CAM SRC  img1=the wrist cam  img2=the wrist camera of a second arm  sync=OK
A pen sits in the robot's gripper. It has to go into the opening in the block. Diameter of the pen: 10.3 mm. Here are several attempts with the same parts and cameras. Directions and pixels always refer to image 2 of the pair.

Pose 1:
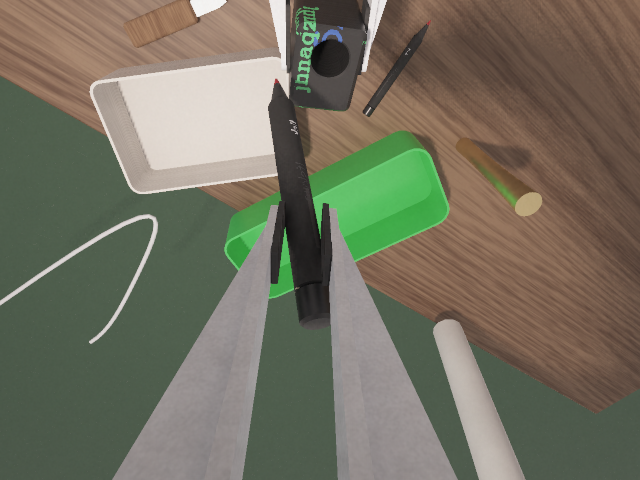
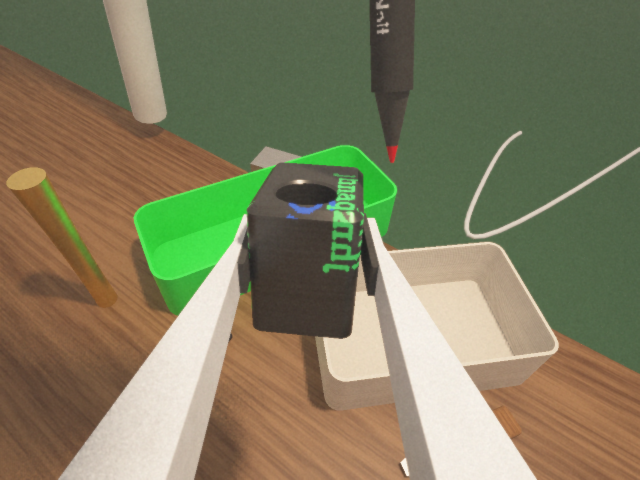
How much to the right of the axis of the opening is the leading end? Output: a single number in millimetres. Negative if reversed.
21.8
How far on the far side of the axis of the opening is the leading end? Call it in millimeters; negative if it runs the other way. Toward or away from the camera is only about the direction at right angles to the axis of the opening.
7.2
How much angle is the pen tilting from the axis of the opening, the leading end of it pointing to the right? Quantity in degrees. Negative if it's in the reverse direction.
7.0
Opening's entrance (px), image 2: (306,191)
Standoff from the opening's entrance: 7.2 mm

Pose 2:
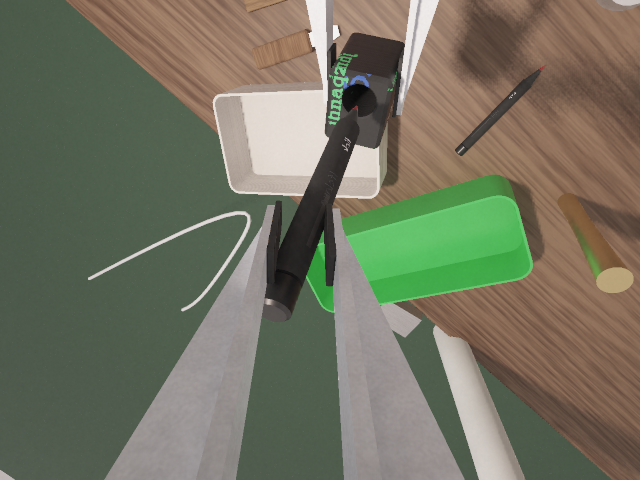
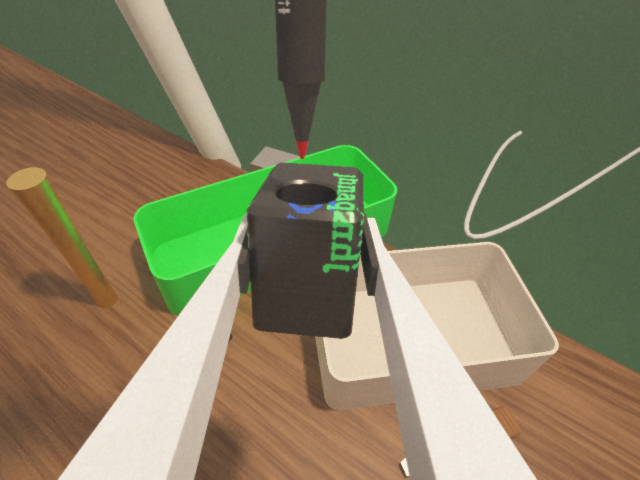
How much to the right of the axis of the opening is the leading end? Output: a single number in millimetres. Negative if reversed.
-1.3
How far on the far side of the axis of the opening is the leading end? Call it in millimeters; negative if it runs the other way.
-3.6
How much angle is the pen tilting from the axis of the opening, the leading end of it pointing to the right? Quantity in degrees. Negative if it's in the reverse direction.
1.5
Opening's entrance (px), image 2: (306,191)
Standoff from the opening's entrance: 10.0 mm

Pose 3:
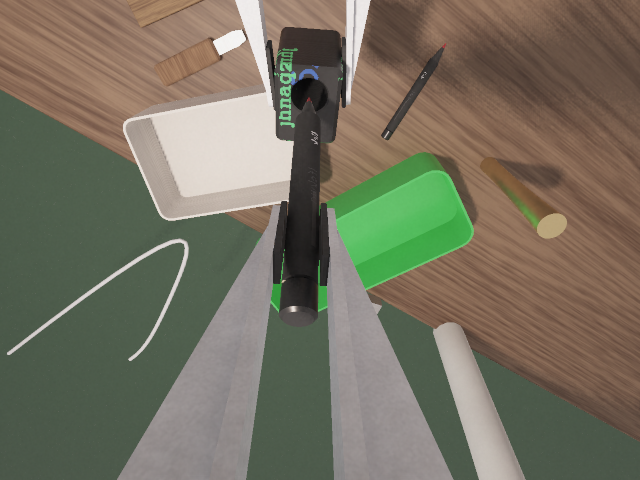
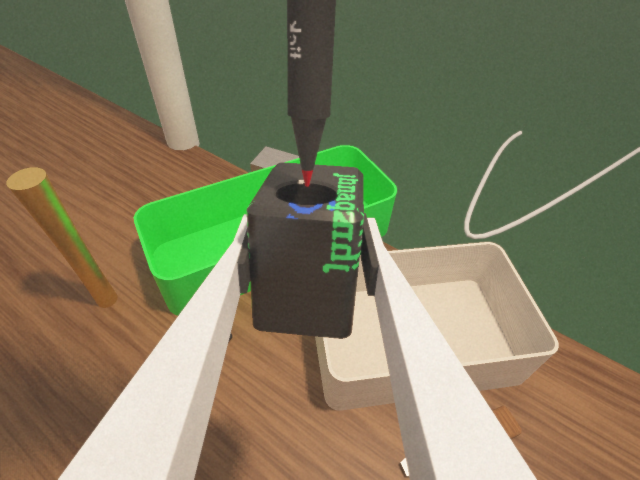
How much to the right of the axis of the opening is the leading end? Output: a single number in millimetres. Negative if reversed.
0.0
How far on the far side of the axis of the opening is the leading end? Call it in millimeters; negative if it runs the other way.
0.0
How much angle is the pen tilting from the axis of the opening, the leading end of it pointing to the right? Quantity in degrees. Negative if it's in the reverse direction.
0.0
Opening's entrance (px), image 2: (306,191)
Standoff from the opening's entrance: 1.6 mm

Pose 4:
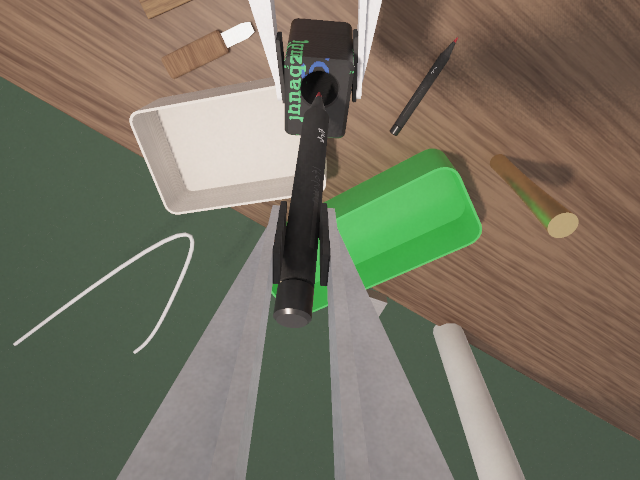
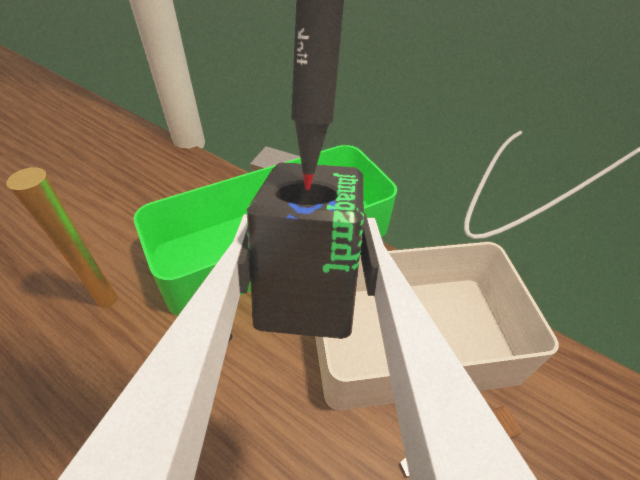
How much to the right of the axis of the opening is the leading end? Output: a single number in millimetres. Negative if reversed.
0.1
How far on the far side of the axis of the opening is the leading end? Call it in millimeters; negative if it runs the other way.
1.2
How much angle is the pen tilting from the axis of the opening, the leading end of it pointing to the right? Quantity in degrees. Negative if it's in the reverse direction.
-2.3
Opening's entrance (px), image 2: (306,191)
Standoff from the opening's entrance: 0.2 mm
